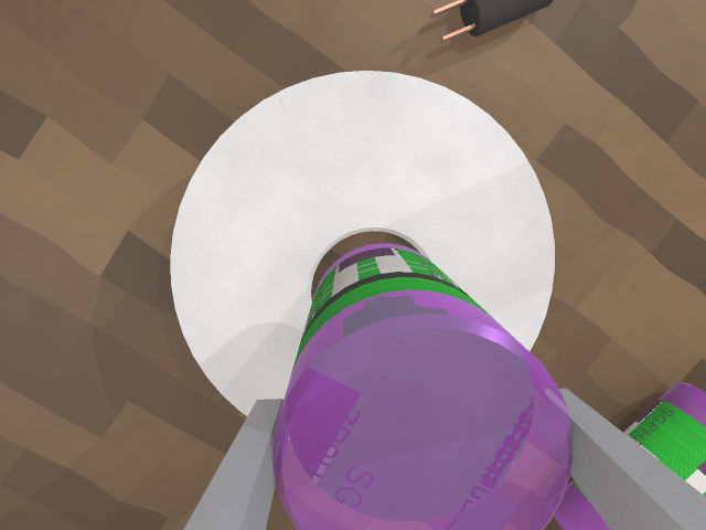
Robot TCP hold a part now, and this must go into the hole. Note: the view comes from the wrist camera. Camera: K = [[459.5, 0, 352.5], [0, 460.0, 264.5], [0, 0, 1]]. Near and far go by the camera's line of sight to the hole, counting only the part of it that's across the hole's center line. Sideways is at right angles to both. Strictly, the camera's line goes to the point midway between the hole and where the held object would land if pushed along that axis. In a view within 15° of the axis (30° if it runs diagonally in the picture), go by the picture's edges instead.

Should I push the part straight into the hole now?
Not yet. Swing the part's tail end 4° to the right and 3° away from the viewer, pivoting on its leading end. Move the part 0.8 mm to the right and 1.0 mm toward the viewer. Then push it straight in.

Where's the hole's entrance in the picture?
(373, 293)

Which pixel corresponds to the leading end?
(382, 312)

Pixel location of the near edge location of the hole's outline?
(342, 240)

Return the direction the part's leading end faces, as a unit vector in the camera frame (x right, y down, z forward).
[-0.01, -0.17, 0.98]

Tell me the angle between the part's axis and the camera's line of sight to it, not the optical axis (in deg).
16°

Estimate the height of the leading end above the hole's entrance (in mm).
29.5 mm

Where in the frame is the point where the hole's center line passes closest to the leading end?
(382, 309)

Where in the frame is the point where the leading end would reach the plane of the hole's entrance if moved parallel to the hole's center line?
(373, 295)
